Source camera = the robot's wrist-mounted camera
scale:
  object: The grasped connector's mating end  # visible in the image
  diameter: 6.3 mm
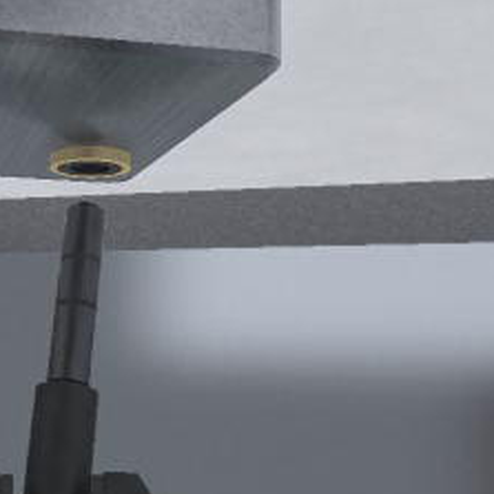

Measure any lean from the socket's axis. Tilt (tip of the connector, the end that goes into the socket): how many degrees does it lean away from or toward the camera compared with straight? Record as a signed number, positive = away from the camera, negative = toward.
16°

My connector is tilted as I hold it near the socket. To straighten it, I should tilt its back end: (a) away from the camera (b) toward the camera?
a

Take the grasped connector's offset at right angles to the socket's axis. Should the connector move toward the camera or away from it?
away

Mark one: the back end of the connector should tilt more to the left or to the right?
right

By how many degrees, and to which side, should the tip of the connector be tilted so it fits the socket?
4° to the left
